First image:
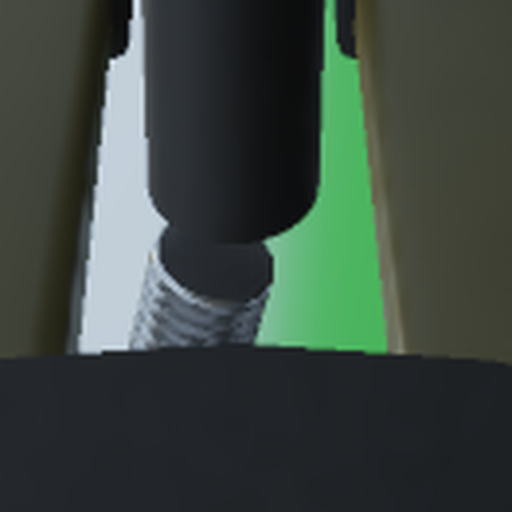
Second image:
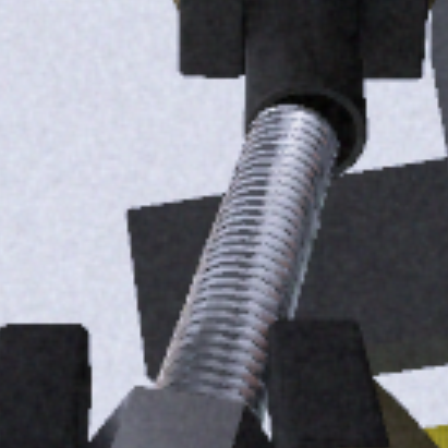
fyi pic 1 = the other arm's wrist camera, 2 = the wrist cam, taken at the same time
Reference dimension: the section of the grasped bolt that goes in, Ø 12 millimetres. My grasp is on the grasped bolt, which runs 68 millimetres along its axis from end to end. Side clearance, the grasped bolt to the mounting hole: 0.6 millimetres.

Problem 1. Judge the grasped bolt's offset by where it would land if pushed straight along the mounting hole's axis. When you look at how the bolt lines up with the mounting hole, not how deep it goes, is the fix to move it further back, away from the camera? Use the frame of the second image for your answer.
Yes

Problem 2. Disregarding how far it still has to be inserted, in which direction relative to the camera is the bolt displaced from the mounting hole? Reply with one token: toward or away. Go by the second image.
toward

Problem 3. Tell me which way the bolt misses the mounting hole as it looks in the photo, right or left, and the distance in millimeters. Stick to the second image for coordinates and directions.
Left, 1.6 millimeters

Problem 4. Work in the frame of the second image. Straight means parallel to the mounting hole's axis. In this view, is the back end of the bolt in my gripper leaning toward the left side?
Yes
